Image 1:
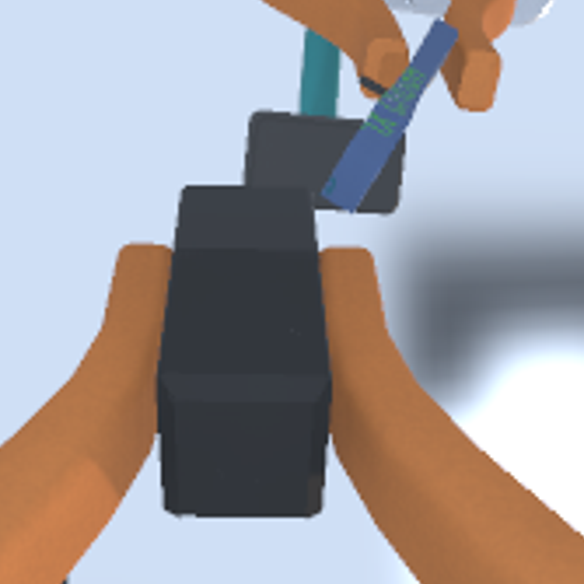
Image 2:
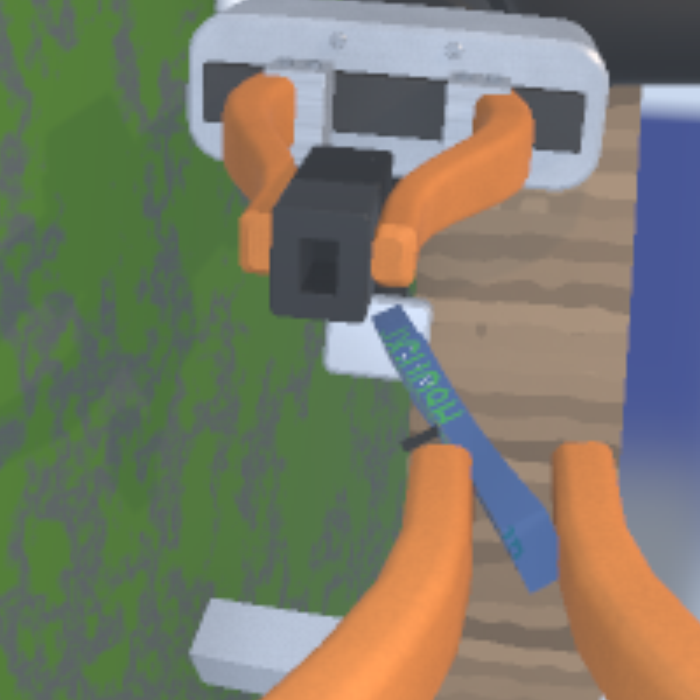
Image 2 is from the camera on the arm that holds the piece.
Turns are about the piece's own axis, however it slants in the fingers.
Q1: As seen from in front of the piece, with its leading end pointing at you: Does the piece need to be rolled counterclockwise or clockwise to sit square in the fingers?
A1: Counterclockwise
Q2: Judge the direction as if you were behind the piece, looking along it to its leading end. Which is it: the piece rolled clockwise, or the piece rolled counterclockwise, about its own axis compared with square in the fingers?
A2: Counterclockwise
